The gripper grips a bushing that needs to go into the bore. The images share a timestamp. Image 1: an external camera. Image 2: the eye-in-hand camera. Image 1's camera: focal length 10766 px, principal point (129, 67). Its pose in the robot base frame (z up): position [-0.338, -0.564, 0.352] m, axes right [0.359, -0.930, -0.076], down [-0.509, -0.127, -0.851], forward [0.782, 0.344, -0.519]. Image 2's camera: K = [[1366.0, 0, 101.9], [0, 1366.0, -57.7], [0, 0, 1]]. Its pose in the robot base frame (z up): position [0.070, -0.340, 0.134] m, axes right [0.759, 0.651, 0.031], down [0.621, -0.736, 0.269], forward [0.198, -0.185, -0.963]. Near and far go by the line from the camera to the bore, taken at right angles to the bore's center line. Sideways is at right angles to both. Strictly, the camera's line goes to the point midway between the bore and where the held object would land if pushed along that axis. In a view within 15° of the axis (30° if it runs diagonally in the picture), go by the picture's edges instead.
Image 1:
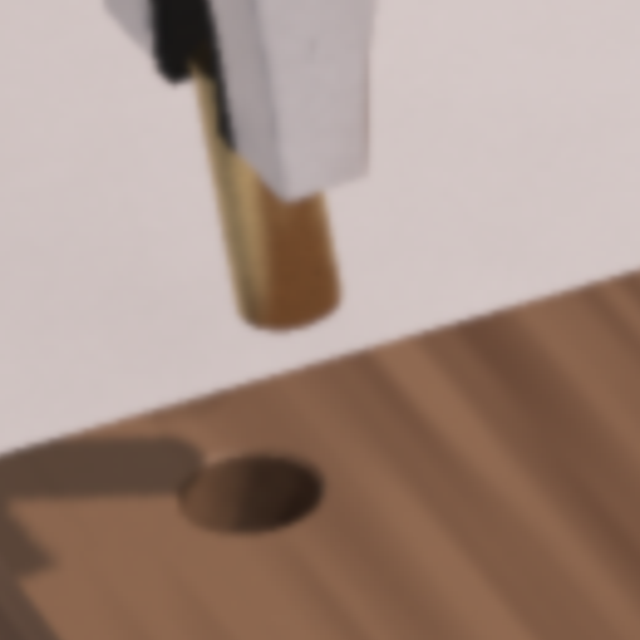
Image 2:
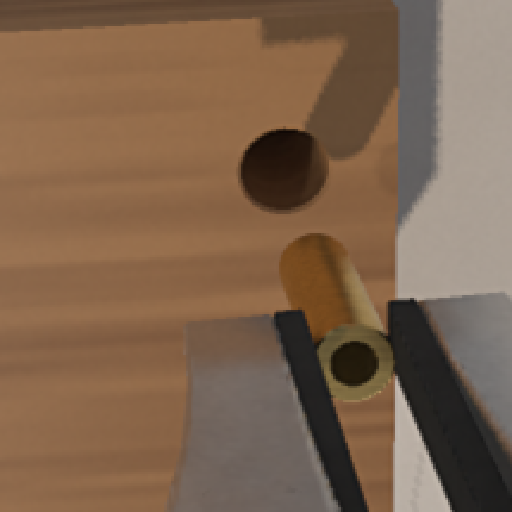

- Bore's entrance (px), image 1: (248, 491)
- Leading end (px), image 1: (289, 299)
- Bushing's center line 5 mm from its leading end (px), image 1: (275, 225)
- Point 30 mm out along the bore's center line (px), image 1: (209, 29)
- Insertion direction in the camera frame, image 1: [0.08, 0.85, 0.52]
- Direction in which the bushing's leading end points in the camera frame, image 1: [0.16, 0.82, 0.55]
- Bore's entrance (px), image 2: (285, 170)
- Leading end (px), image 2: (314, 267)
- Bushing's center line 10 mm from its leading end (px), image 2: (337, 322)
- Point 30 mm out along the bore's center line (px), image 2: (354, 357)
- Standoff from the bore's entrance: 11.2 mm
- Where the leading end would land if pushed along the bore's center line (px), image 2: (292, 206)
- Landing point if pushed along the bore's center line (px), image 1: (302, 468)
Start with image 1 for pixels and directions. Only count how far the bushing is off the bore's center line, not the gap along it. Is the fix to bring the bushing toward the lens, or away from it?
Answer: Toward the lens, 1.8 mm.
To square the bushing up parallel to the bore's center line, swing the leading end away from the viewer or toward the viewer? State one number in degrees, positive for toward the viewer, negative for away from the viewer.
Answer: 2
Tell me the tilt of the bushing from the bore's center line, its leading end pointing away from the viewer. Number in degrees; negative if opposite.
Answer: 2
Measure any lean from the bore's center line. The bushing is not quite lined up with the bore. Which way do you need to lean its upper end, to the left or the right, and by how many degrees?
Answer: To the right, 5°
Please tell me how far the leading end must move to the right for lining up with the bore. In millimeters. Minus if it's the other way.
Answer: -3.1
